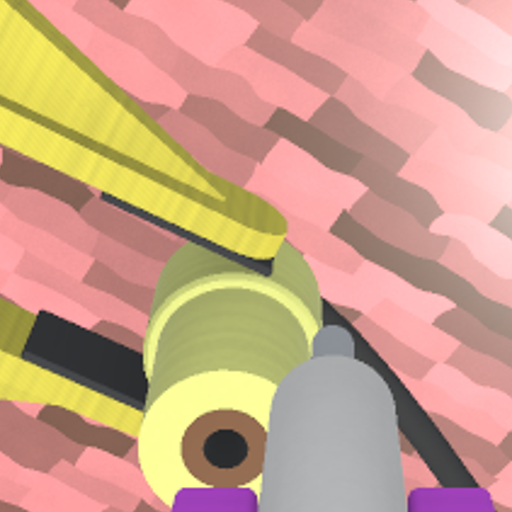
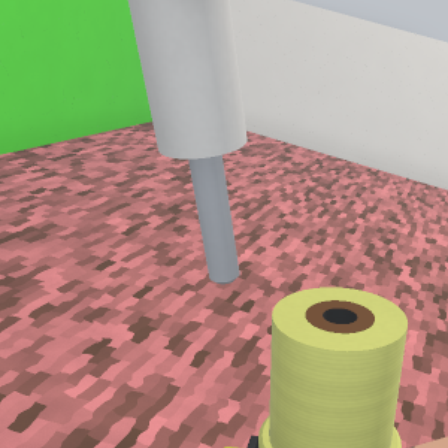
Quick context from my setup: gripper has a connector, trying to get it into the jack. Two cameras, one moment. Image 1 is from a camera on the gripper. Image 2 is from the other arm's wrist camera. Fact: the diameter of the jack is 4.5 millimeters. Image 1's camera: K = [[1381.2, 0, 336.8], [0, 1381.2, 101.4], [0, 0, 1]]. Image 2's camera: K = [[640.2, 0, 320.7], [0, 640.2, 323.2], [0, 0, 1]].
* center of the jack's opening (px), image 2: [340, 316]
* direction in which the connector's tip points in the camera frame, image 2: [0.06, 0.84, 0.54]
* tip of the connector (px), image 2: [225, 279]
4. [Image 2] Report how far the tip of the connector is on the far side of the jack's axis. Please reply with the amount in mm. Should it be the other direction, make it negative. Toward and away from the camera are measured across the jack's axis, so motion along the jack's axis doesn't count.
6
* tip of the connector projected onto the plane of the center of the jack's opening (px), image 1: [332, 334]
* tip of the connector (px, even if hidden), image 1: [332, 343]
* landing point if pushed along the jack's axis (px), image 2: [225, 291]
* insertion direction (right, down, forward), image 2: [-0.06, 0.88, 0.47]
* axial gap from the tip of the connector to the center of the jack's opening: 2 mm
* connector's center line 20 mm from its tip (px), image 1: [332, 425]
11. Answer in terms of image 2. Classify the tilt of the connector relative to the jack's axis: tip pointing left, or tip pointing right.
right
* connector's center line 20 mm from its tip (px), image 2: [200, 127]
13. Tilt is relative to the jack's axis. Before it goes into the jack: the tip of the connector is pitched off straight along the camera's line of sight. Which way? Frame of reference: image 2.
Away from the lens
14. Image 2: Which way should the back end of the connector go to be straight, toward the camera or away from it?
Away from the camera, by 4°.
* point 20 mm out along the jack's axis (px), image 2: [353, 158]
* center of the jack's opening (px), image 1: [225, 448]
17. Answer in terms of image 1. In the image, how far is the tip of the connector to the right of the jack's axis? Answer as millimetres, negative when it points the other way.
10
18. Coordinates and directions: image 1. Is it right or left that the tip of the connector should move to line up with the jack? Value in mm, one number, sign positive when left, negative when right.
10
